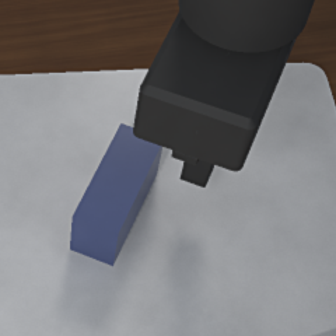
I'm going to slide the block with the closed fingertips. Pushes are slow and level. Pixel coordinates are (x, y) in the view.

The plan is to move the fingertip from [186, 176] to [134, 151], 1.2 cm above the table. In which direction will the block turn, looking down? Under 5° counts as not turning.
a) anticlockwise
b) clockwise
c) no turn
a
